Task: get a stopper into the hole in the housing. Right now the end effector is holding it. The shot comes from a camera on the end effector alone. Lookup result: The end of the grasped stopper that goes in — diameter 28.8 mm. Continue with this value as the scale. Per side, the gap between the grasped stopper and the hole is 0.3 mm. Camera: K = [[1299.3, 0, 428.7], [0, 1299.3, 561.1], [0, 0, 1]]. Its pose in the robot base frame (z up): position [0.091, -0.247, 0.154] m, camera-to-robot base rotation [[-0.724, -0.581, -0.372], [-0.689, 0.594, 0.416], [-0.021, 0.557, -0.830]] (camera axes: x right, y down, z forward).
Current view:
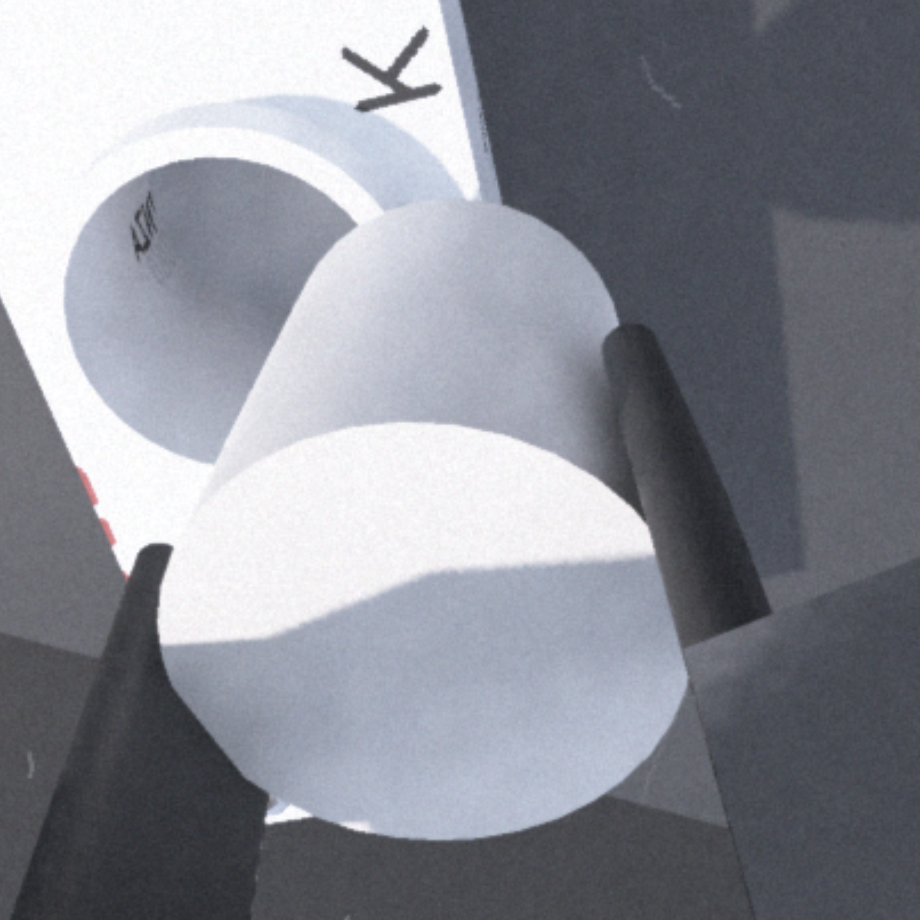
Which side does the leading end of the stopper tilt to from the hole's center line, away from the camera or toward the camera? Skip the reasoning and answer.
toward
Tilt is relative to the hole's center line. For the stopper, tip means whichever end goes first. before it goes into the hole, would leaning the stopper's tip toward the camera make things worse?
yes
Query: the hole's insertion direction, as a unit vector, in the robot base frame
[0.00, 0.00, -1.00]
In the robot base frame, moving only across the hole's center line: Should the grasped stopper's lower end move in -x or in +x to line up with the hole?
+x
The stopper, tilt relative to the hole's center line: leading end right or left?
right
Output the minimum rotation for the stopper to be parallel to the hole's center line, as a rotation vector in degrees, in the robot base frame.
[3, -1, 0]
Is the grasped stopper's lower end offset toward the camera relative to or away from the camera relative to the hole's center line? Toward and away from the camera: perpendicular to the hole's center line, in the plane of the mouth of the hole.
toward
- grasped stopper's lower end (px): x=455, y=359
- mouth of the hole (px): x=230, y=323
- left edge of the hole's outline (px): x=63, y=289
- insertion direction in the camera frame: [0.02, -0.56, 0.83]
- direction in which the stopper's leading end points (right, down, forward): [0.07, -0.58, 0.81]
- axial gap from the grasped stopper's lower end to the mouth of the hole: 10.2 mm
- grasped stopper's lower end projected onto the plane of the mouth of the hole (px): x=455, y=309
